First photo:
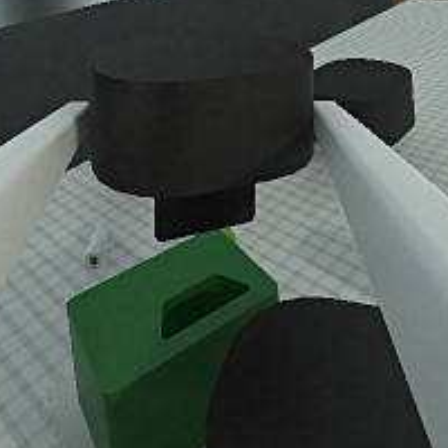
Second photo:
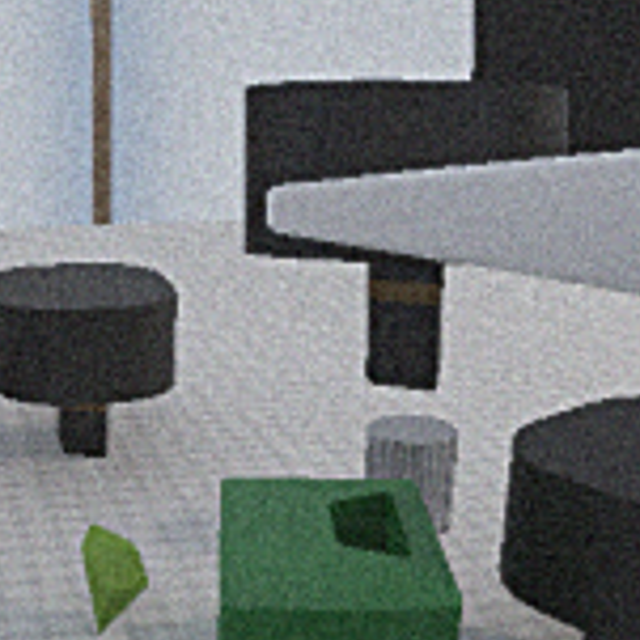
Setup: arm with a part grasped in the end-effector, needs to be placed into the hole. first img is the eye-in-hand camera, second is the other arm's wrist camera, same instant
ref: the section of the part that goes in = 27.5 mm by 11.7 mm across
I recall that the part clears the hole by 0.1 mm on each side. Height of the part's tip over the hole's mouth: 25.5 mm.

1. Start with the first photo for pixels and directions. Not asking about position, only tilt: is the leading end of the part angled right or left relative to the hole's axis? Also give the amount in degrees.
5.7° left
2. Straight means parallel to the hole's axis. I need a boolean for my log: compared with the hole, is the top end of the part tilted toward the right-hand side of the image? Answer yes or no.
yes
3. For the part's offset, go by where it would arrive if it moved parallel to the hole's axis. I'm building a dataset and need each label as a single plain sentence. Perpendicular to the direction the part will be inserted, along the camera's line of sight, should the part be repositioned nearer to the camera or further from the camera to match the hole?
It should be repositioned further from the camera.
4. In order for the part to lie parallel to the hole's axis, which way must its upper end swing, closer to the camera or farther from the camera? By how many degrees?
3.4° closer
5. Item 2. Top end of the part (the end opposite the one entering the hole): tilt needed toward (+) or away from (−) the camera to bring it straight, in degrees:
3.4°
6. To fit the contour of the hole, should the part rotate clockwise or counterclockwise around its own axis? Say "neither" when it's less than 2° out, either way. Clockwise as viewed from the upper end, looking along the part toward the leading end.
counterclockwise
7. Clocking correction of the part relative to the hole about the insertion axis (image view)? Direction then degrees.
CCW 11.6 deg
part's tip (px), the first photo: (201, 220)
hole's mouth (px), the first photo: (199, 299)
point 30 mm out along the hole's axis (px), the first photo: (188, 197)
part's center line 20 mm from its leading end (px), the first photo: (200, 146)
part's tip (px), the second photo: (404, 376)
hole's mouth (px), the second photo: (367, 522)
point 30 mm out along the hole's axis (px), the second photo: (377, 350)
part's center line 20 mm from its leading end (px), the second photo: (407, 252)
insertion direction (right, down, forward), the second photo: [0.00, 0.97, 0.24]
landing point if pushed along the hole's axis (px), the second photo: (394, 521)
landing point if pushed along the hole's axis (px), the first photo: (210, 309)
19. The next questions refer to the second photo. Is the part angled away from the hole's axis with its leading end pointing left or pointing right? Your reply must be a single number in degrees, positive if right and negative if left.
1.6
